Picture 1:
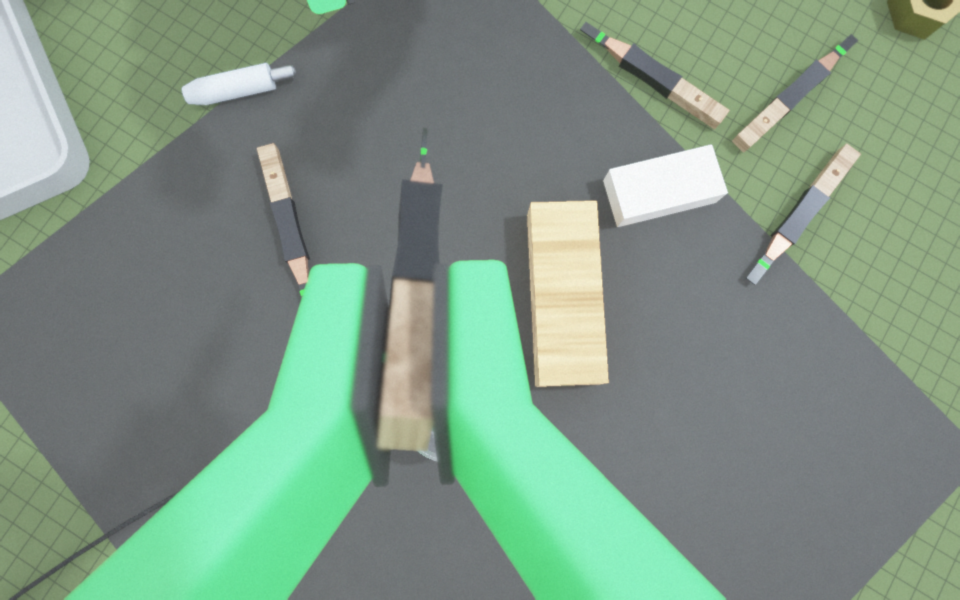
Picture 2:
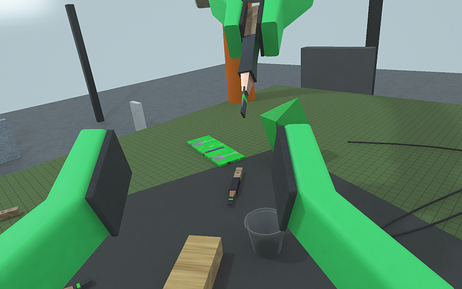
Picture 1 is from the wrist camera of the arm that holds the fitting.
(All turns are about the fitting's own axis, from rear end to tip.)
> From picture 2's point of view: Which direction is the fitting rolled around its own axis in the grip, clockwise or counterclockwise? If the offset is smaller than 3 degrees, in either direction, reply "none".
Counterclockwise
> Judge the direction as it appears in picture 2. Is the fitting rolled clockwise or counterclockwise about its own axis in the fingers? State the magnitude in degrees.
Counterclockwise, 10 degrees
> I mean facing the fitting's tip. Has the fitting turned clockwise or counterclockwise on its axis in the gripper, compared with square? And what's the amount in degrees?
Counterclockwise, 10 degrees
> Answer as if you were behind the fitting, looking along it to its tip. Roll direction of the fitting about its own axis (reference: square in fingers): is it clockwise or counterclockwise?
Clockwise
